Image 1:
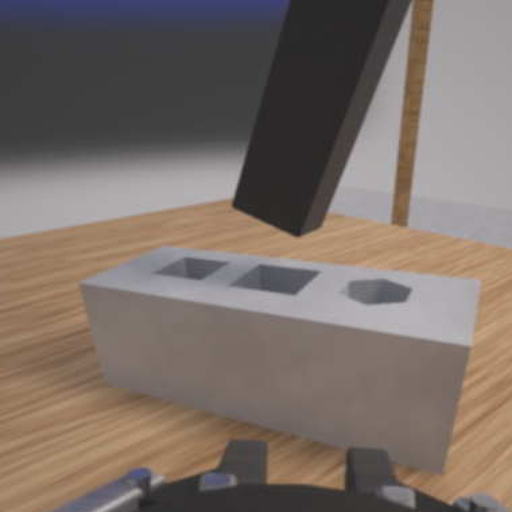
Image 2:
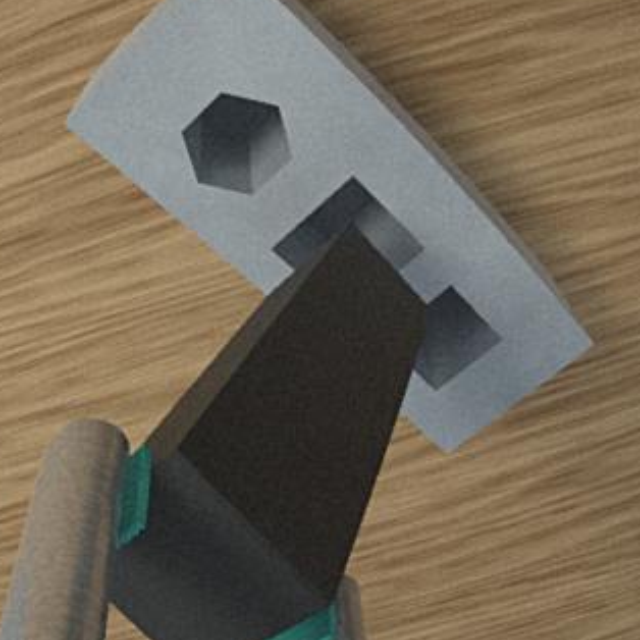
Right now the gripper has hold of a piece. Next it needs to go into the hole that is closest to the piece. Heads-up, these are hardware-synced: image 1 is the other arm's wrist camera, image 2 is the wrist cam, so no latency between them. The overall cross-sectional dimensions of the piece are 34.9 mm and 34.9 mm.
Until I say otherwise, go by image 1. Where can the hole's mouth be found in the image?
(275, 278)
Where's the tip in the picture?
(278, 219)
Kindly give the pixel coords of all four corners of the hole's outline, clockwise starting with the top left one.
(226, 286), (259, 264), (321, 271), (295, 295)
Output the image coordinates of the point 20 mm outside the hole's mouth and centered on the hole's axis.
(274, 238)
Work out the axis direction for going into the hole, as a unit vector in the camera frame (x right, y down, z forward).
[0.03, 0.87, 0.49]
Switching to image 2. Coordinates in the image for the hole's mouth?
(349, 248)
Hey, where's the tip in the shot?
(349, 300)
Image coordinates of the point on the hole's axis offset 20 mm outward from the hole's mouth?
(357, 278)
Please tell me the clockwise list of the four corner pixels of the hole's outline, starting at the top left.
(270, 249), (353, 175), (425, 248), (344, 316)
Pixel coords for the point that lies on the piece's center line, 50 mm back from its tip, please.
(308, 371)
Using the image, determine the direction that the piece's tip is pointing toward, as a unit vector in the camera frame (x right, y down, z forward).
[0.33, -0.42, 0.85]
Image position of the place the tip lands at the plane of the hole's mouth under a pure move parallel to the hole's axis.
(338, 257)
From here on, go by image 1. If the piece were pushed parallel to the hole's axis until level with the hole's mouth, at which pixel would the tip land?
(279, 275)
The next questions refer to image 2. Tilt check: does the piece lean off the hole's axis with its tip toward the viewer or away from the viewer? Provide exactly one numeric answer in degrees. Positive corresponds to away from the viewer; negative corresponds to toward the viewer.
14
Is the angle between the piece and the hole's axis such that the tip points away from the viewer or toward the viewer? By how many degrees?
away, 14°
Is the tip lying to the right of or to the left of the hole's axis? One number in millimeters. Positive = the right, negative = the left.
-4
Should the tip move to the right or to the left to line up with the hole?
right
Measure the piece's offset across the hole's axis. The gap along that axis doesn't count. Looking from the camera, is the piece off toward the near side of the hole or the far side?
Far side
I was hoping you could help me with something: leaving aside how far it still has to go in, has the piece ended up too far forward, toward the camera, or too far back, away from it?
back
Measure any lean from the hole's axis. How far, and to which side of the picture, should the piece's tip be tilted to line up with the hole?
16° to the left
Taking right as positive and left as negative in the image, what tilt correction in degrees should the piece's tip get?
-16°
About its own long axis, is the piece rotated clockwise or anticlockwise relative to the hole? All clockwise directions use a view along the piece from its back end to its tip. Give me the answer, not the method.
anticlockwise
